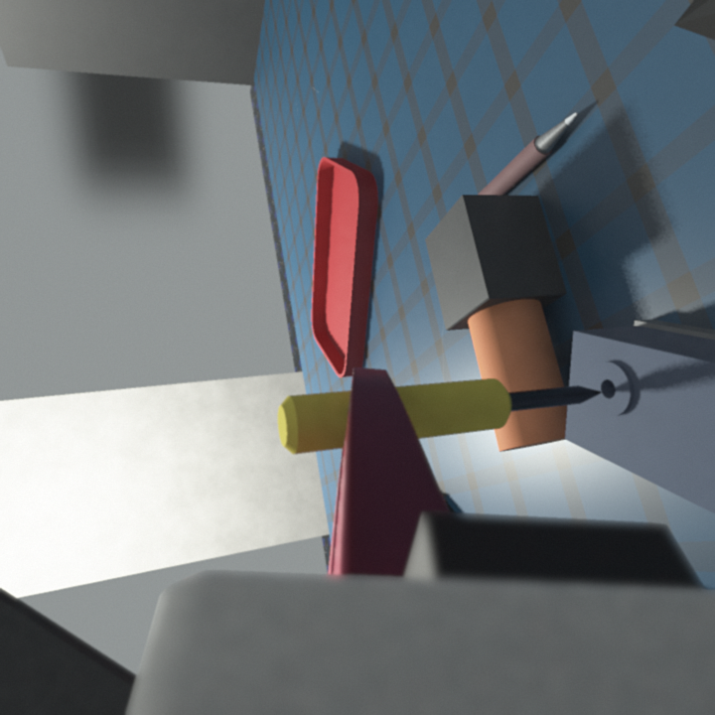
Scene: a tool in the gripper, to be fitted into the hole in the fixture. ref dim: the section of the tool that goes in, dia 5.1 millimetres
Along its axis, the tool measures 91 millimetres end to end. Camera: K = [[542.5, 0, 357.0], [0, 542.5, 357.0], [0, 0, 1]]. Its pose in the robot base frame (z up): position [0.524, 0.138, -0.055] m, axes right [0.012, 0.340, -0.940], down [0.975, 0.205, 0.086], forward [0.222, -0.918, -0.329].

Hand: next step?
Shift the tool 0.7 mm up in the image and 1.1 mm toward the camera. Then slide it straight in.
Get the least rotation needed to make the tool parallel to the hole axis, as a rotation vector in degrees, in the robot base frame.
[1, 2, 0]
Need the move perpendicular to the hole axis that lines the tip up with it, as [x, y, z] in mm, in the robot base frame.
[-1.0, 0.8, 0.0]
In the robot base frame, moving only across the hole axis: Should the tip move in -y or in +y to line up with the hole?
+y
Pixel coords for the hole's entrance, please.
(608, 389)
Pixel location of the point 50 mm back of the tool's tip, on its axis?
(444, 408)
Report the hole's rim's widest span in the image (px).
20 px
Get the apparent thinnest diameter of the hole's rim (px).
14 px
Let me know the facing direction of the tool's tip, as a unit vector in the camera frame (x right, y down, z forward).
[0.94, -0.06, 0.34]
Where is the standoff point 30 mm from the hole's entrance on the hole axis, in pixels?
(518, 400)
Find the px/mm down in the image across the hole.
3.6
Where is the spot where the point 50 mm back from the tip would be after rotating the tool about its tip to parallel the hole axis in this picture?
(443, 413)
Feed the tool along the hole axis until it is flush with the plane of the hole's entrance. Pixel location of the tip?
(605, 391)
